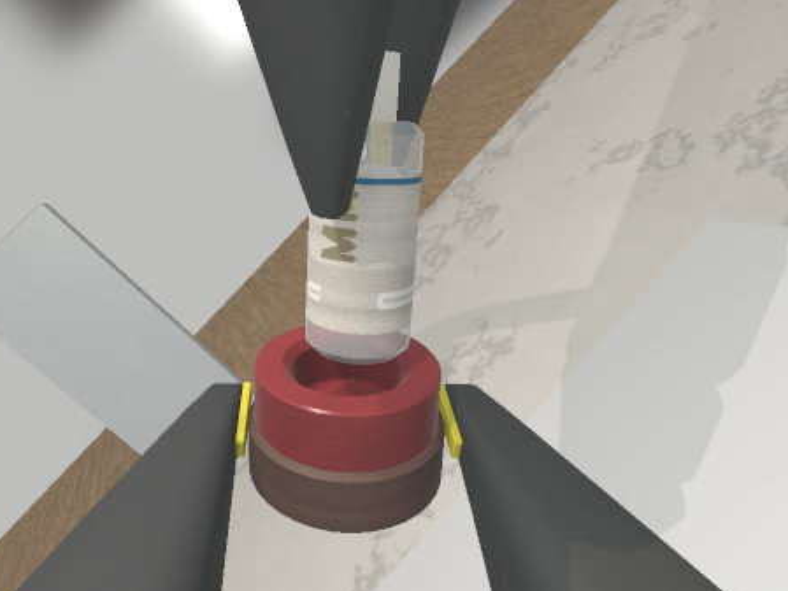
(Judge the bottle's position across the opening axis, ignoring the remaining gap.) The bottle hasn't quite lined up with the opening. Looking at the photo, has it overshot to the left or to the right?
It has overshot to the right.
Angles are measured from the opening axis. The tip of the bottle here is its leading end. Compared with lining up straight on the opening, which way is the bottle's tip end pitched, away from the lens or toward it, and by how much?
Toward the lens, 5°
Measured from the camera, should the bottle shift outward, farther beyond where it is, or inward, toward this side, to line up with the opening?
Inward
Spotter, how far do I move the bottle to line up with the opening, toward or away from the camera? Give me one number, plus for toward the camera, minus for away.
+2 mm
